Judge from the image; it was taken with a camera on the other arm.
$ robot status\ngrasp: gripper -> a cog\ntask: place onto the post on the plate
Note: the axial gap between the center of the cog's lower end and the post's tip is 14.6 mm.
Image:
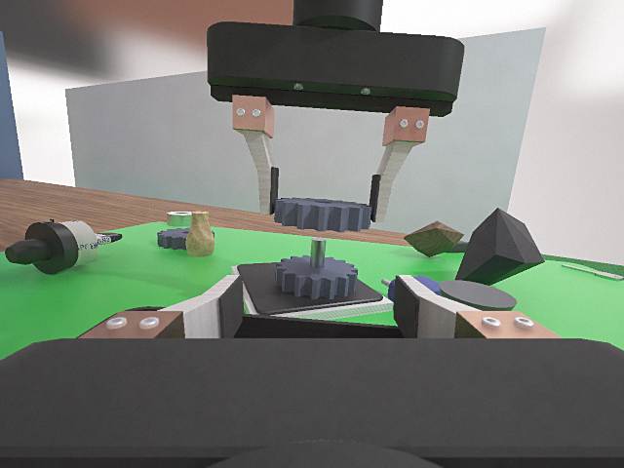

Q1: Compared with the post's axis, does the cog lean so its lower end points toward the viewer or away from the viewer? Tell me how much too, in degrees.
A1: 0 deg
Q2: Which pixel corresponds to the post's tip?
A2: [318, 239]
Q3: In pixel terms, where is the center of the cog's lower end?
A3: [321, 223]
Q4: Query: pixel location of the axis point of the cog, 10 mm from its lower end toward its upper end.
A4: [323, 206]
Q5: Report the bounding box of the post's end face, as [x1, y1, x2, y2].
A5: [311, 237, 326, 240]
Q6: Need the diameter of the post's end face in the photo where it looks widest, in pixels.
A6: 15 px
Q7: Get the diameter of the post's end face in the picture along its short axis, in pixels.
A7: 3 px
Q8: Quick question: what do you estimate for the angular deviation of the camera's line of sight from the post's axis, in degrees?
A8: 78 deg
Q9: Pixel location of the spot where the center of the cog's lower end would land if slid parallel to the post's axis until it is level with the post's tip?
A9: [320, 246]
